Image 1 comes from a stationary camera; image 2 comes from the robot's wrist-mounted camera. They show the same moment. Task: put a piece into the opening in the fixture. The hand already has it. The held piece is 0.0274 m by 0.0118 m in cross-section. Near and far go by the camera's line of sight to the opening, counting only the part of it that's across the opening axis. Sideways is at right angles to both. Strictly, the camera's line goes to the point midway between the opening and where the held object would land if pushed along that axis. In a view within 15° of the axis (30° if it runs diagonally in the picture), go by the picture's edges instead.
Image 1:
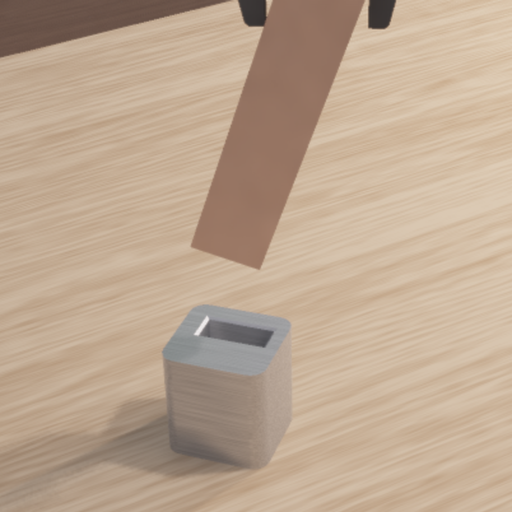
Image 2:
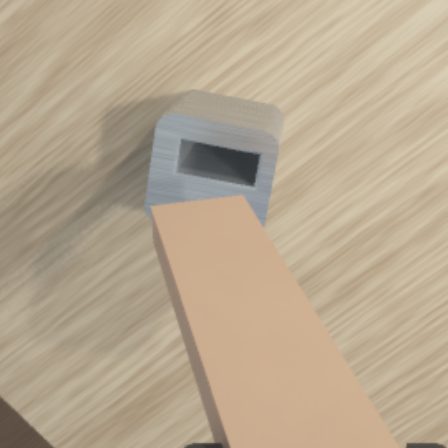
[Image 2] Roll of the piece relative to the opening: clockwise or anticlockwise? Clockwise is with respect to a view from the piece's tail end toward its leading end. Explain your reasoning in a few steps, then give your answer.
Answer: Across its leading end, its midline runs from [151, 224] to [243, 212]
Matched to the opening, that would run from [152, 215] to [242, 220]
So it's rolled about 11° anticlockwise
Final answer: Anticlockwise

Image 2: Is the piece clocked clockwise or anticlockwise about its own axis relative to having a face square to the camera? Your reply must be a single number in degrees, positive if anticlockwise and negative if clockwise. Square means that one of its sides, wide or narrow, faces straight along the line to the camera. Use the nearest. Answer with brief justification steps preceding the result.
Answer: Across its leading end, its midline runs from [151, 224] to [243, 212]
Square to the camera, that would run from [155, 237] to [240, 199]
So it's rolled about 19° clockwise
Final answer: -19

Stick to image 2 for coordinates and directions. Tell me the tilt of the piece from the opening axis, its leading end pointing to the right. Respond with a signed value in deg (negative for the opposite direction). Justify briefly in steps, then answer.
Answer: Leading end at [198, 218]
50 mm back along its center line: [238, 305]
If it were straight, that would be at [166, 291]
The difference has a component of 71.7 px to the right
At about 4.24 px/mm, that's 71.7 / 4.24 = 16.9 mm
Its tail end leans asin(16.9 / 50) = 20° that way, so its leading end points to the left
Final answer: -20

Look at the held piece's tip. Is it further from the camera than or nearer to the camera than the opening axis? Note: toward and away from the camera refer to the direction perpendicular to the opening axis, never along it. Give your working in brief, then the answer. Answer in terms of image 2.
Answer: Image 2: leading end at [198, 218], opening at [217, 164]
Image 1: leading end at [227, 249], opening at [235, 331]
Let g be the gap along the axis, d the offset away from image 2's camera, and s the offset to the right in image 2
s ≈ 1.6 mm
In image 2 it looks 17.0 mm out along the axis: 0.3 g + 0.95 d - 0.01 s = 17.0
In image 1 it looks 31.0 mm out along the axis: 0.82 g - 0.46 d - 0.33 s = 31.0
Solving: g = 41.2 mm, d = 4.9 mm
Final answer: Further
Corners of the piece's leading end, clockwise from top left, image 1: [196, 228], [264, 251], [259, 270], [190, 247]
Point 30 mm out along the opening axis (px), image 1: [233, 267]
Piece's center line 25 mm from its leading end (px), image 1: [246, 198]
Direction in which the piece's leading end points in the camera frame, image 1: [-0.25, 0.68, 0.69]
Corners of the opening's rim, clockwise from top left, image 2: [180, 139], [260, 155], [254, 187], [175, 173]
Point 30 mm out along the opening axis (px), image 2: [205, 190]
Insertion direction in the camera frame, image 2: [0.00, -0.29, 0.96]
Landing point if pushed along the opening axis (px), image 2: [216, 178]
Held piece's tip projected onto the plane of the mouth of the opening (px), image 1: [231, 338]

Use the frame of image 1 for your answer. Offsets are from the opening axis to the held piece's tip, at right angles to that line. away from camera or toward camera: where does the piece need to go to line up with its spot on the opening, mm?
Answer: away from camera, 5.0 mm

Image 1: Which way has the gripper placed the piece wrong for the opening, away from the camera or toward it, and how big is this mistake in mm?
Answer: Toward the camera, 5.0 mm.
